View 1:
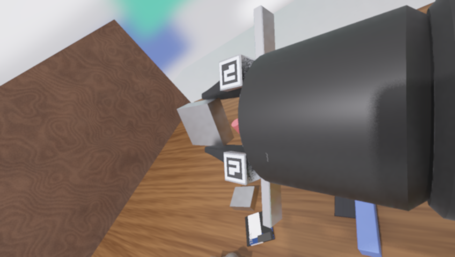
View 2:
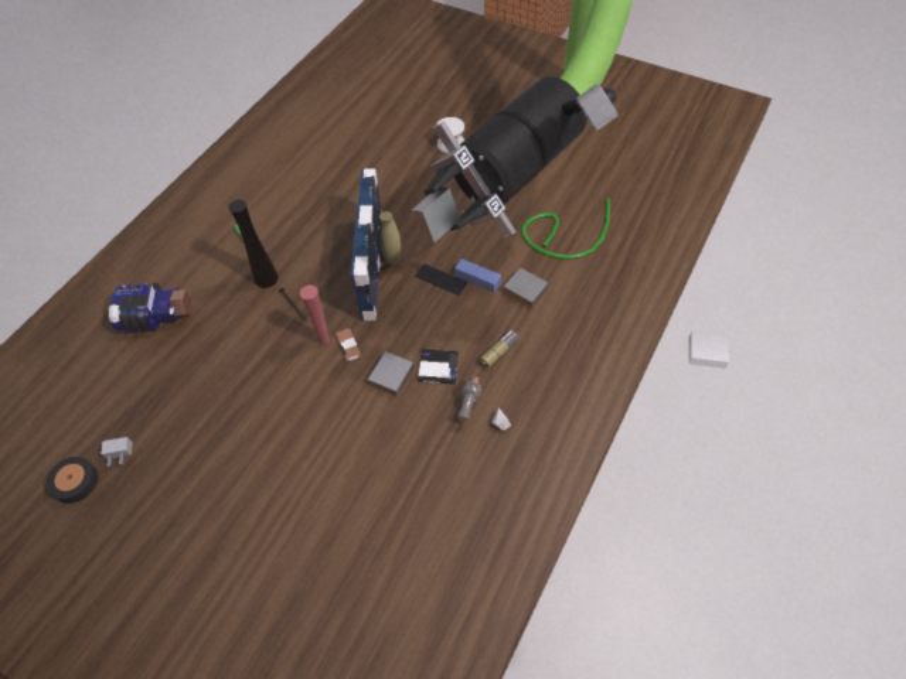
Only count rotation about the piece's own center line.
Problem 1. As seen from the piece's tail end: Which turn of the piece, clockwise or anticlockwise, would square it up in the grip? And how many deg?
clockwise, 24°
